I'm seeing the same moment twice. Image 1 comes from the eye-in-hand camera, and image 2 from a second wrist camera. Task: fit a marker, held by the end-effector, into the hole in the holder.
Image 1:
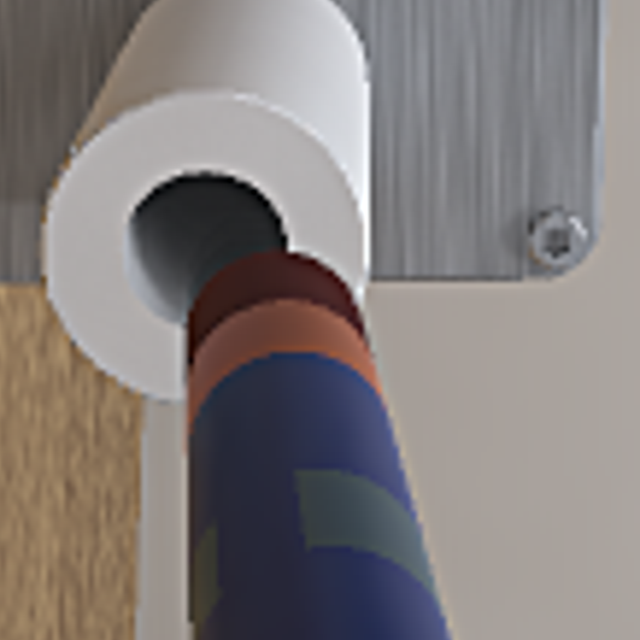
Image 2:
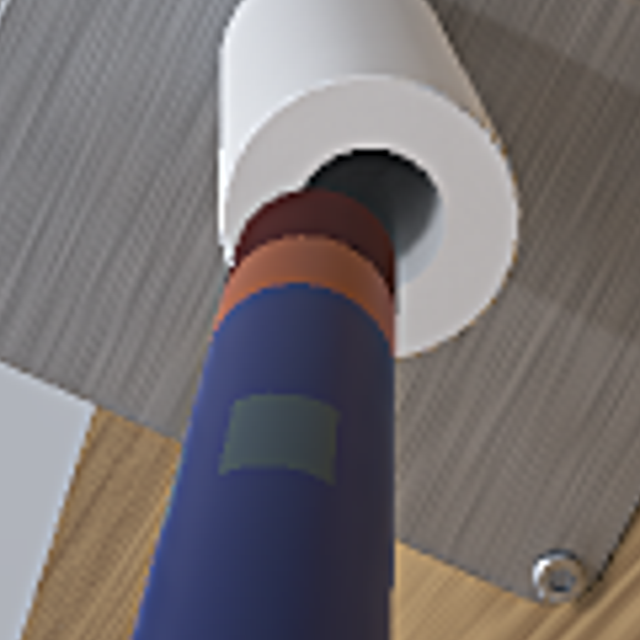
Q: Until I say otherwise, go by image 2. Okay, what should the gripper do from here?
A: Tilt the marker's rear end 5° to the right, pivoting on its leading end. Move the marker 5.3 mm to the right and 3.9 mm further from the camera. Then push it straight in.

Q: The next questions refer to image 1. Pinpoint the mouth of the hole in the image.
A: (205, 251)

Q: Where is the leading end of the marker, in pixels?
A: (273, 332)

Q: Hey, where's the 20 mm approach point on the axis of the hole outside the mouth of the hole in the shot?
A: (185, 332)

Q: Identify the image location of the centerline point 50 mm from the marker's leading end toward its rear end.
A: (317, 629)

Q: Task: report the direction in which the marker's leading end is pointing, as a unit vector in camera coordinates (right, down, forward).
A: [-0.16, -0.12, 0.98]

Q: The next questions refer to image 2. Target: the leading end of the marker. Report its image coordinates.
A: (315, 263)

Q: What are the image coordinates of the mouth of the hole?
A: (369, 221)

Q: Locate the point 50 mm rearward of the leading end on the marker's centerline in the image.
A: (277, 540)

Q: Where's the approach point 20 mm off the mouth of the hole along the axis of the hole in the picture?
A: (387, 297)

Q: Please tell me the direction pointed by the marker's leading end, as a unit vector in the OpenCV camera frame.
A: [0.18, -0.15, 0.97]

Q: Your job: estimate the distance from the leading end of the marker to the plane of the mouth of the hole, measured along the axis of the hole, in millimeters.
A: 20.0 mm

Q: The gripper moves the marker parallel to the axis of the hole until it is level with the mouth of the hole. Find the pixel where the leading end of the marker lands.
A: (305, 191)

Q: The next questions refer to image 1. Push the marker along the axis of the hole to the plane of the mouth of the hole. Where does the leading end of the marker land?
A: (283, 251)

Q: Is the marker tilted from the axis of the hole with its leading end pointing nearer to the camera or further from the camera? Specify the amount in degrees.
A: Further, 2°
